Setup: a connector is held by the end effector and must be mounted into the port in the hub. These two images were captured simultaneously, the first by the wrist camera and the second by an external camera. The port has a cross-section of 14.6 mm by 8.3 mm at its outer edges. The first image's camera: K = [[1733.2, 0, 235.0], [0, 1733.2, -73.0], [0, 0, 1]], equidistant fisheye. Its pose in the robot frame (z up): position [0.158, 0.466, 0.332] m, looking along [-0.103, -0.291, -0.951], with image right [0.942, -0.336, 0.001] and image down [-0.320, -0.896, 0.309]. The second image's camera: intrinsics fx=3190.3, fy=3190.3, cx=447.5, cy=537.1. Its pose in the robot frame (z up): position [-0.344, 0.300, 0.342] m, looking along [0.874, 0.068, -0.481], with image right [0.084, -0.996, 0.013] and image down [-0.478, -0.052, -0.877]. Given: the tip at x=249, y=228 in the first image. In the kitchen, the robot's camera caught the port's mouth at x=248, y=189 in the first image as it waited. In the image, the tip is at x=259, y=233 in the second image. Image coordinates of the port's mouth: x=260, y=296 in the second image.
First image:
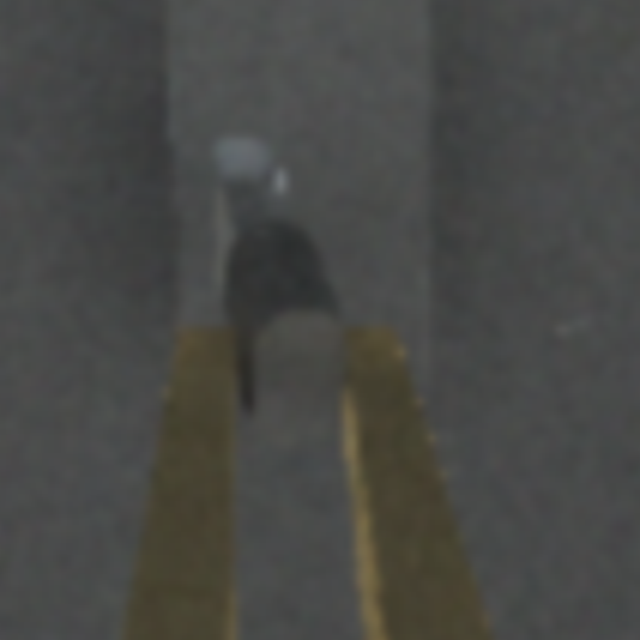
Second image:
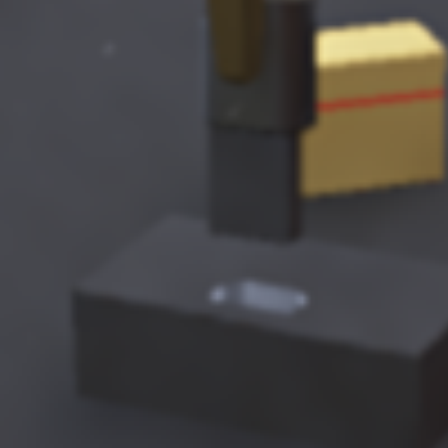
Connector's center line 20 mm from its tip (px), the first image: x=273, y=300
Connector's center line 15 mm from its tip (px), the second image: x=259, y=142
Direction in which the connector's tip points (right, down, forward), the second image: [-0.02, 0.94, 0.35]
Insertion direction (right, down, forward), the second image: [-0.01, 0.88, 0.48]
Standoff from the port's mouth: 11.0 mm
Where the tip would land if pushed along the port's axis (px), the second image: x=260, y=296
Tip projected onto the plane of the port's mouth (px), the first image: x=248, y=190
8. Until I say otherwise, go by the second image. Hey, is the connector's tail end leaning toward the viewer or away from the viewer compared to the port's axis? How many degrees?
8° away
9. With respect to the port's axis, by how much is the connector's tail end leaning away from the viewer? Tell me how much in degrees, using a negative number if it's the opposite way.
8
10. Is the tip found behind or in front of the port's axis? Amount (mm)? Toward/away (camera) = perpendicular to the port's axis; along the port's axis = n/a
0.0 mm
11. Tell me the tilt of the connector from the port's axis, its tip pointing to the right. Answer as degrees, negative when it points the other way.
-1
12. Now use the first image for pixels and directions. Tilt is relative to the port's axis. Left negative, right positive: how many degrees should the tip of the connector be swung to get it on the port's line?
8°
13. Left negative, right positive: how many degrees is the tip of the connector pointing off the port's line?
-8°
